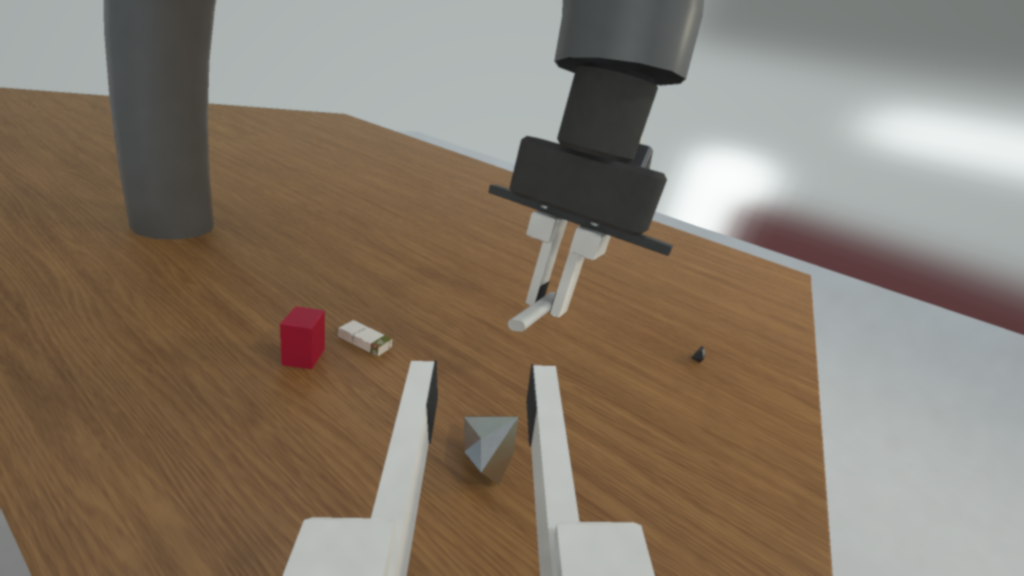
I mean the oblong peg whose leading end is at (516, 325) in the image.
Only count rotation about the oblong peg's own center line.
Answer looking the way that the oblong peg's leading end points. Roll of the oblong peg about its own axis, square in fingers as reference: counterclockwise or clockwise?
clockwise
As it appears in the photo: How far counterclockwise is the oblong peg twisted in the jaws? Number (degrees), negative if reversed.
+18
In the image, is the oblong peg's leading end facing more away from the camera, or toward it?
toward
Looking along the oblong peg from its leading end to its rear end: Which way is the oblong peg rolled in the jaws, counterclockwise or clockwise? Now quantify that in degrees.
18° counterclockwise
